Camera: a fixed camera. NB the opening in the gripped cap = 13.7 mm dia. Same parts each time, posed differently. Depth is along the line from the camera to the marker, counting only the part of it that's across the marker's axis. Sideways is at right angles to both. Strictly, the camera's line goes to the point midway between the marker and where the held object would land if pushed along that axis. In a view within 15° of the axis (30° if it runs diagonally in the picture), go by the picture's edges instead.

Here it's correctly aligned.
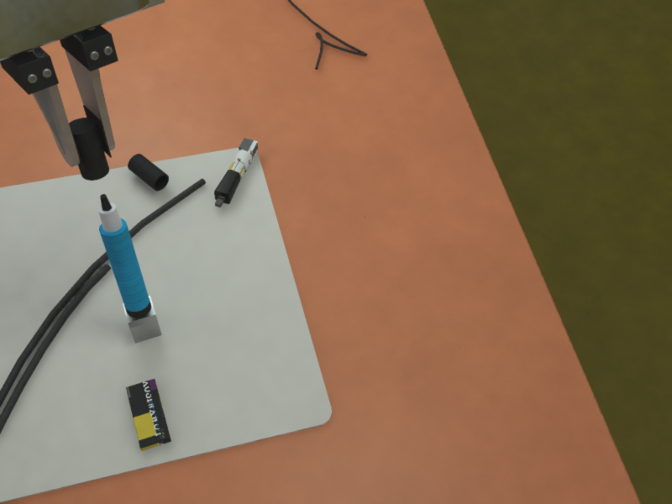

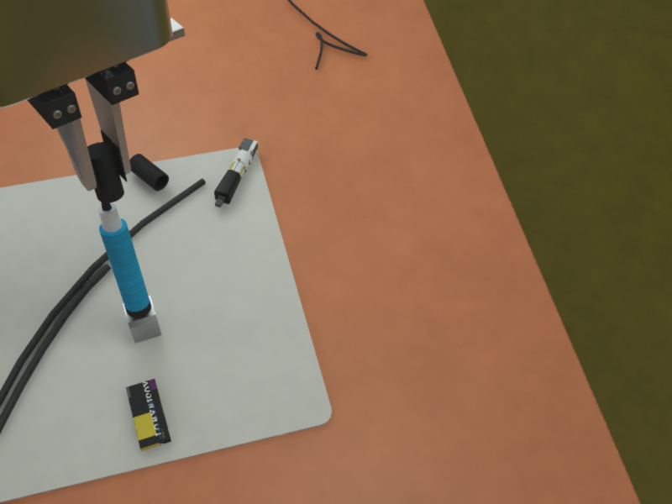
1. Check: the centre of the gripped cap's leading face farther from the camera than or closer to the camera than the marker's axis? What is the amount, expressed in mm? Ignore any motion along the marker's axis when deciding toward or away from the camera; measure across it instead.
2 mm closer

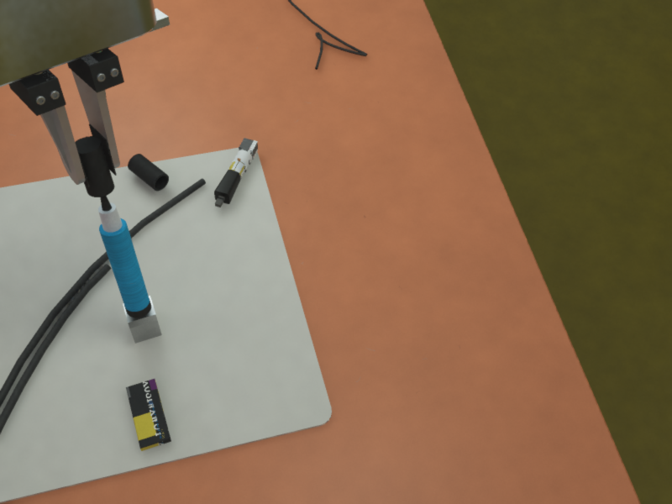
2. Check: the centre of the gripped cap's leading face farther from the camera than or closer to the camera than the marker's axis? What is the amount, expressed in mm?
0 mm

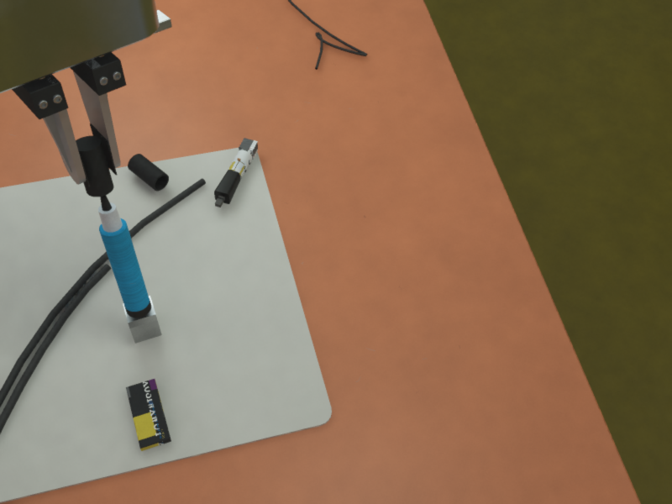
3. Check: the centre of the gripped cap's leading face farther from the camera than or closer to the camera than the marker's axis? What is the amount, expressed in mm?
2 mm farther

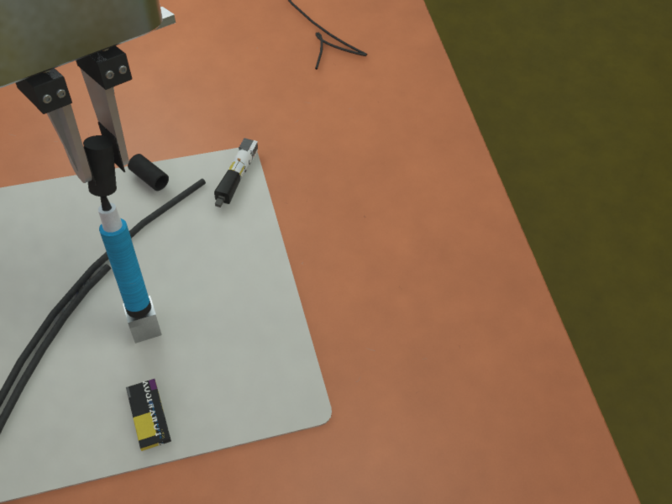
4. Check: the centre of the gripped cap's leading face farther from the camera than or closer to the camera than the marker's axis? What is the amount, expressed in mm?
1 mm farther

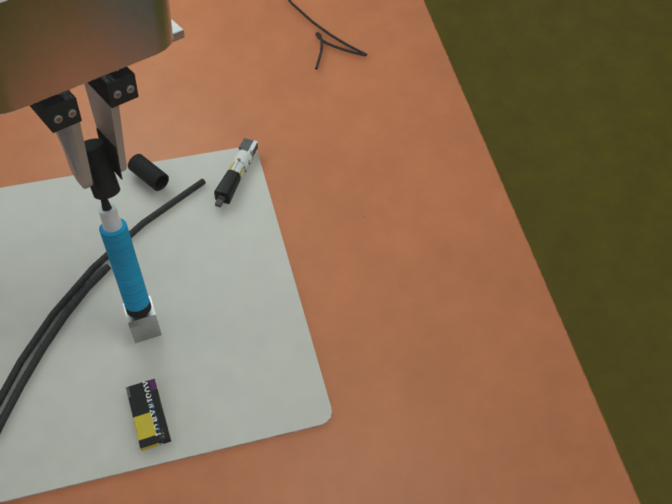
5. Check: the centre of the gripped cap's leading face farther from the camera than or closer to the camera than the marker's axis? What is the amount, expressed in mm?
2 mm closer

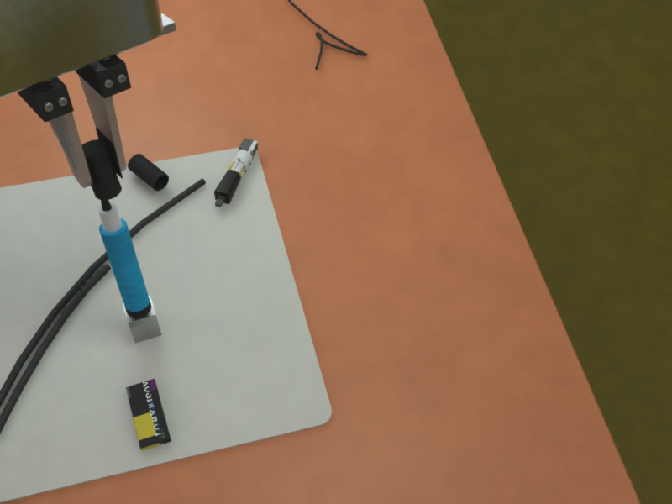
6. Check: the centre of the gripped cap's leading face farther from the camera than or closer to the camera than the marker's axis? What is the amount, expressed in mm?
1 mm farther
